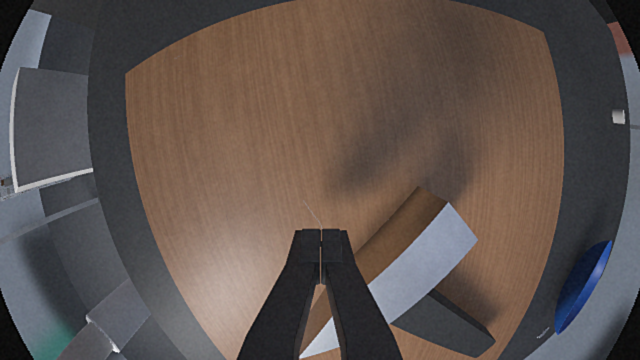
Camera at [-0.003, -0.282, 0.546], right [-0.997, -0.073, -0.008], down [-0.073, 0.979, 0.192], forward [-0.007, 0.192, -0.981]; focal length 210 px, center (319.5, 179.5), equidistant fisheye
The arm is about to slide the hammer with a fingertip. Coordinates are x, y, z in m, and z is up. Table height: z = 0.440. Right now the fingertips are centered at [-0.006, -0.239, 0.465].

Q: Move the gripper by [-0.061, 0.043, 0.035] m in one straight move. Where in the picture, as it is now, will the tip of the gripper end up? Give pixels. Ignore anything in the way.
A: [444, 351]

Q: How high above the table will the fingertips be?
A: 0.060 m

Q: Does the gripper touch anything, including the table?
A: Yes.
